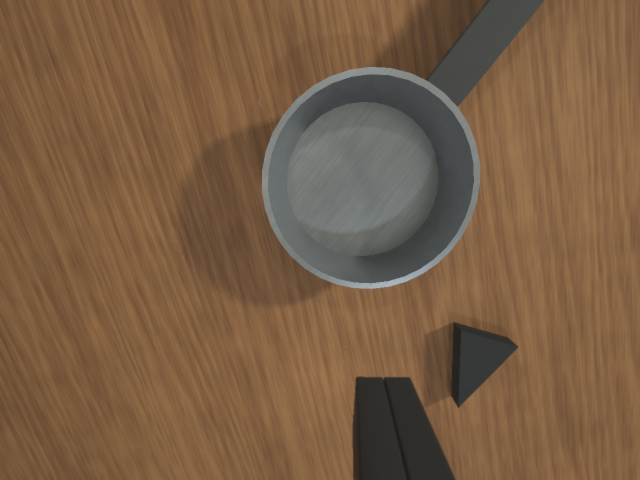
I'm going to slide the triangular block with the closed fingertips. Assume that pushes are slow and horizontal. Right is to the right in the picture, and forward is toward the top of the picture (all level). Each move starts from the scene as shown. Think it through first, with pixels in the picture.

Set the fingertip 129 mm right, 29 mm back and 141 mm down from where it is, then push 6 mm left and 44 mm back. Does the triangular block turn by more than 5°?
Center of mass: (474, 357)
Path: (523, 297) to (507, 352)
Looking along the push, its line passes 22 mm left of the center of mass.
Pushing on the left turns it clockwise.
Answer: Yes.

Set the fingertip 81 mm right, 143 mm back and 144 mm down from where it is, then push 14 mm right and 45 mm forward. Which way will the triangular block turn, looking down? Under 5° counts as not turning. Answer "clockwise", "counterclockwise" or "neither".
Center of mass: (474, 357)
Path: (440, 430) to (463, 380)
The line of the push goes through the center of mass.
That leaves almost no lever to turn it.
Answer: neither

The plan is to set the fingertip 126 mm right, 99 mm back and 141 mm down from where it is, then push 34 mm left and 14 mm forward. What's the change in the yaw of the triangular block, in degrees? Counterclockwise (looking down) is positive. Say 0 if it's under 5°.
Center of mass: (474, 357)
Path: (507, 383) to (464, 366)
Looking along the push, its line passes 9 mm left of the center of mass.
Pushing on the left turns it clockwise.
Answer: -31

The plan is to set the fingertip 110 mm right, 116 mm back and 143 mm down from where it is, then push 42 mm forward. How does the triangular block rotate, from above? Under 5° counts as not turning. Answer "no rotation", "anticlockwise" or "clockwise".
Center of mass: (474, 357)
Path: (482, 401) to (488, 352)
Looking along the push, its line passes 10 mm right of the center of mass.
Pushing on the right turns it counterclockwise.
Answer: anticlockwise

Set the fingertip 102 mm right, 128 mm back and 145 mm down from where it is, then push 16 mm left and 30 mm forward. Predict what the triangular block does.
Center of mass: (474, 357)
Path: (469, 413) to (451, 379)
Looking along the push, its line passes 22 mm left of the center of mass.
Pushing on the left turns it clockwise.
Answer: It slides, and turns clockwise by about 35° (seen from above).

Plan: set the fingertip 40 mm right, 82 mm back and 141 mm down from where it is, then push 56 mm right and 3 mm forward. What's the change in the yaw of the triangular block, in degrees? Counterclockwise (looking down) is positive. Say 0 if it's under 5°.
Center of mass: (474, 357)
Path: (394, 363) to (470, 359)
The line of the push goes through the center of mass.
That leaves almost no lever to turn it.
Answer: 0
